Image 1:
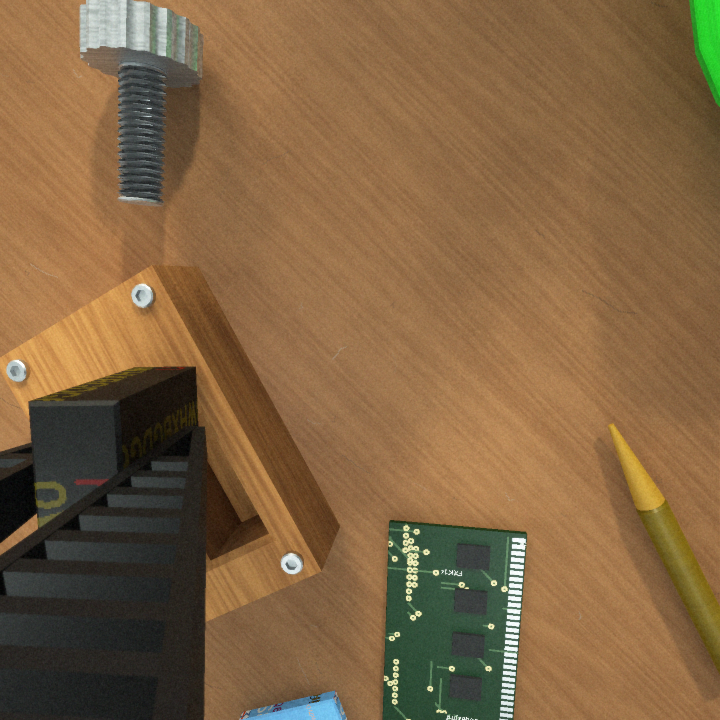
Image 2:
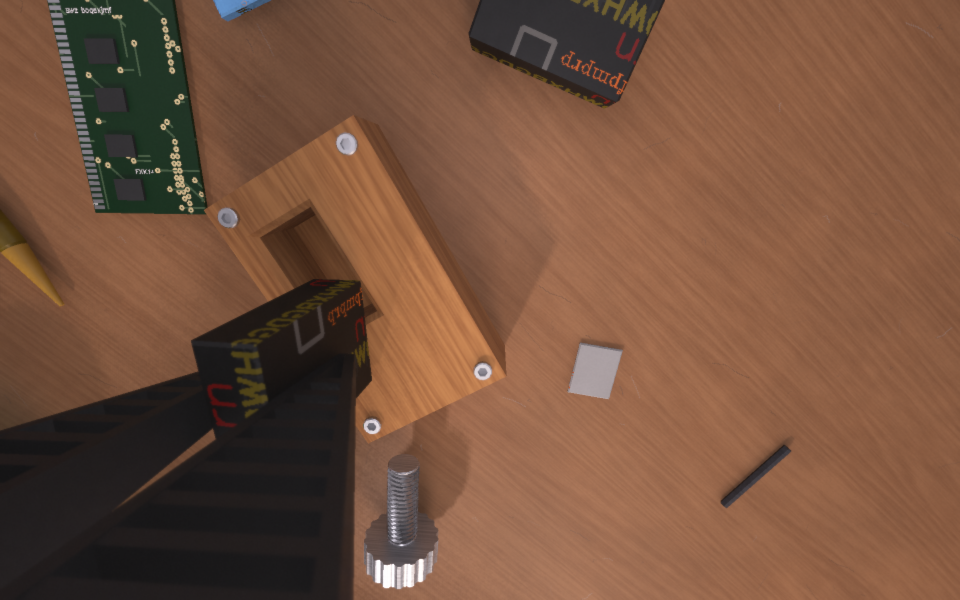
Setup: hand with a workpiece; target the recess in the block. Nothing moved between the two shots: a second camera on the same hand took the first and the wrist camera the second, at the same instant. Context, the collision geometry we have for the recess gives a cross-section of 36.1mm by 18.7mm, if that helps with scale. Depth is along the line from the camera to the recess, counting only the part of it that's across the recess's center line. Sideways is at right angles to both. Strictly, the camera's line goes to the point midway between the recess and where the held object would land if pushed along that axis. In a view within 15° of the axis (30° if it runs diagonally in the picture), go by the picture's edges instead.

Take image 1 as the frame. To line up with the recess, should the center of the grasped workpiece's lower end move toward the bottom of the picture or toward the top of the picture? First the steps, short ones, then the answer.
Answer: Leading end at [169, 430], recess at [203, 490]
Gap along the axis ≈ 1.9 mm
Pushed straight in, it lands at [173, 428]
Its miss has a component of 68.3 px toward the top of the picture
Scale that way ≈ 3.9 px/mm
Offset = 68.3 / 3.9 = 17.5 mm
So: down
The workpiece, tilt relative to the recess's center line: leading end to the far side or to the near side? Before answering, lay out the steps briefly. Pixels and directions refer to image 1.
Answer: If it were straight, the workpiece would be seen about 32° from end-on
It's seen about 22° from end-on
Its rear end leans 32 - 22 = 10° to the near side, so its leading end points to the far side
So: far side
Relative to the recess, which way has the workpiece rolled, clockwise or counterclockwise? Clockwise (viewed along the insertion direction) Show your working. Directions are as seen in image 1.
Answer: Across its leading end, its midline runs from [166, 369] to [172, 489]
Matched to the recess, that would run from [137, 376] to [200, 482]
So it's rolled about 28° clockwise
So: clockwise
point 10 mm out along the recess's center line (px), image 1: [185, 506]
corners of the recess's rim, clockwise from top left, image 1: [139, 444], [198, 414], [267, 536], [207, 564]
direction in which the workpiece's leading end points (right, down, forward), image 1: [-0.02, -0.11, 0.99]
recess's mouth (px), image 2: [317, 276]
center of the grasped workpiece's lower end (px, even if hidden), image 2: [344, 330]
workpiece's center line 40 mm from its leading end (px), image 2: [258, 398]
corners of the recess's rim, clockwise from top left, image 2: [256, 238], [307, 207], [375, 312], [325, 339]
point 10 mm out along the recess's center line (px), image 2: [303, 284]
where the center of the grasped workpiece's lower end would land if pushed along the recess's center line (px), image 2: [346, 328]
